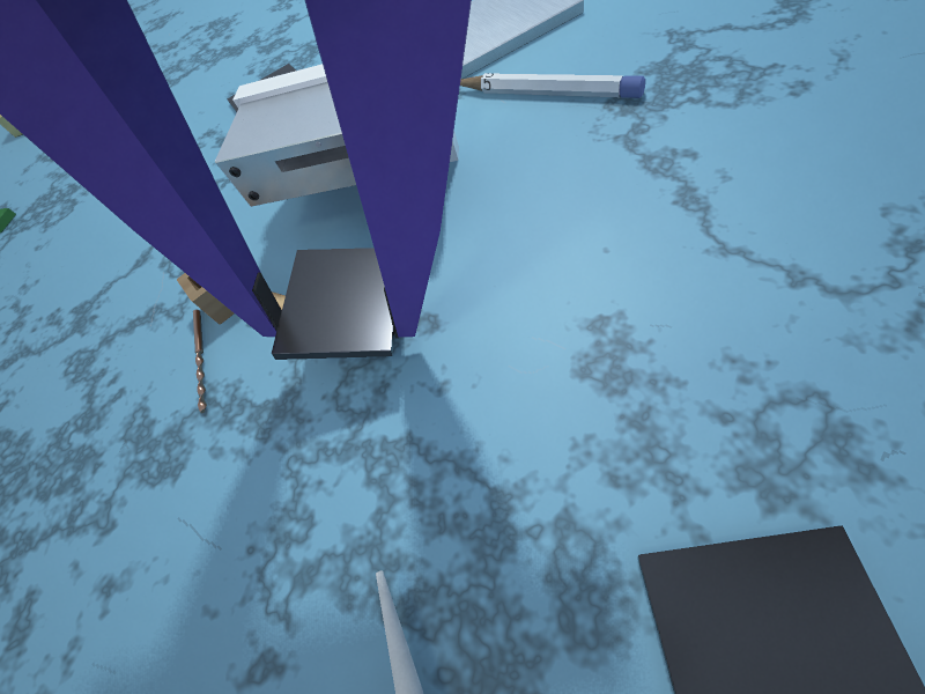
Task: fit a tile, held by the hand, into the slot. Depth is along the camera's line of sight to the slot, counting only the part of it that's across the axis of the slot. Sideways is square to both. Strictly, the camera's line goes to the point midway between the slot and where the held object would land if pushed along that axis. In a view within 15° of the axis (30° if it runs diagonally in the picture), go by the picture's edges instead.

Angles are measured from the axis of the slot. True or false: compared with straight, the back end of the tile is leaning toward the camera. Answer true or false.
true
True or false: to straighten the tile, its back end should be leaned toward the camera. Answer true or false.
false
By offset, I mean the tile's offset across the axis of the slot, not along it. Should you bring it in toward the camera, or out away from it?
In toward the camera
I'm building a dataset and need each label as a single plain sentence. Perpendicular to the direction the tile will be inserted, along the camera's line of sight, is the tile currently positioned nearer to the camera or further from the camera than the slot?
It is positioned further from the camera.
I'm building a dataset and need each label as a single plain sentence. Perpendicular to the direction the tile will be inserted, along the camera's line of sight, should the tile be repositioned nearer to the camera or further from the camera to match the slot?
It should be repositioned nearer to the camera.
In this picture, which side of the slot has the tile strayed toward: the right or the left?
It has strayed toward the right.
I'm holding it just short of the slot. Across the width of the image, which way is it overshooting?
To the right.
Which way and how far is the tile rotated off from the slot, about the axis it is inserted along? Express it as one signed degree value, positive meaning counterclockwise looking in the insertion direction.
-13.4°
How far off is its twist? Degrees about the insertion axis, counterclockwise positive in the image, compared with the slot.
-13.4
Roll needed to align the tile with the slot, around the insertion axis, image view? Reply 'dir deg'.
ccw 13.4
